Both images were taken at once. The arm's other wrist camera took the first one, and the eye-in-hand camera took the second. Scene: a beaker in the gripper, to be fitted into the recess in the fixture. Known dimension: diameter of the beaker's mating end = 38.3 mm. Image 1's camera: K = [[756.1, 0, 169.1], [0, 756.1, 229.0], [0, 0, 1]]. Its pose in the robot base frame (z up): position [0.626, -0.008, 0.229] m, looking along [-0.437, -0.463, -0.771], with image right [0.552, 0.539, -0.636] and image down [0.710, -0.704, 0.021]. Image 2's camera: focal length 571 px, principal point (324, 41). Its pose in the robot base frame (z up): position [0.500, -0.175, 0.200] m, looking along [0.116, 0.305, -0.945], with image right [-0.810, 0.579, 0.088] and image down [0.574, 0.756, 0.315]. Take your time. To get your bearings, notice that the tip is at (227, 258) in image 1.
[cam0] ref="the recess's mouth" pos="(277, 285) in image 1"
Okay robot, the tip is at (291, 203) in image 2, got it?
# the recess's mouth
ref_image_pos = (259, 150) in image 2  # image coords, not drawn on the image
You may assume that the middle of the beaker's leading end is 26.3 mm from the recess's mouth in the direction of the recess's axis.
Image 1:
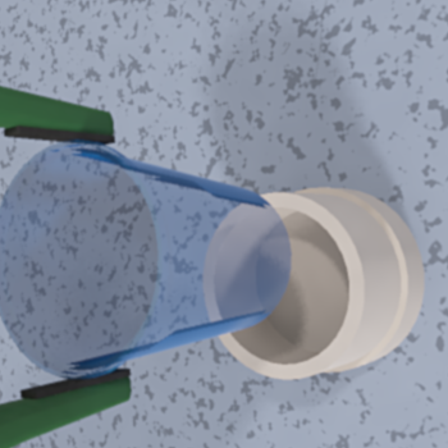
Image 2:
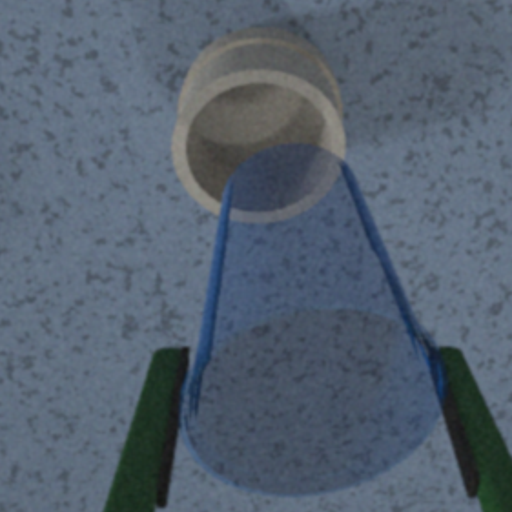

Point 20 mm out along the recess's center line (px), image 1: (238, 291)
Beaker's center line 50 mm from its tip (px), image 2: (311, 361)

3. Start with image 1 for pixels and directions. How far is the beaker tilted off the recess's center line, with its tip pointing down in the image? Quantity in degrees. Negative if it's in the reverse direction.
2.5

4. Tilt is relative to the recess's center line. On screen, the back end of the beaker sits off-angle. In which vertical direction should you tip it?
Down

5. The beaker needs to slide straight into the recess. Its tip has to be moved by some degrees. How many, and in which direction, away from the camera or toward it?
2.6 degrees, toward the camera.

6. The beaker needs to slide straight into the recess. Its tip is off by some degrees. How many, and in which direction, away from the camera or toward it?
2.6 degrees, away from the camera.
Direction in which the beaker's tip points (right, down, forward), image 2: [-0.13, -0.36, 0.93]

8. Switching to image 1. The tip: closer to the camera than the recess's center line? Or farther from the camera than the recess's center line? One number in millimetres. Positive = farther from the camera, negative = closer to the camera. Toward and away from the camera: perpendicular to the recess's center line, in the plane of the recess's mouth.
-2.1

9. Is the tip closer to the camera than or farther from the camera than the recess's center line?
Closer
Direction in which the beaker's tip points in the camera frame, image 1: [0.61, 0.03, 0.80]

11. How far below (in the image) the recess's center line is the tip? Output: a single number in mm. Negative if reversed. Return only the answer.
-9.3

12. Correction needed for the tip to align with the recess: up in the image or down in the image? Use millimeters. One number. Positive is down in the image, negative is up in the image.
9.3
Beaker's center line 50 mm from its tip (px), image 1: (99, 258)
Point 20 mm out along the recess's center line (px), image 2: (258, 185)
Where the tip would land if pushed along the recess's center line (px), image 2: (288, 155)
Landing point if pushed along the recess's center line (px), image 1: (279, 253)
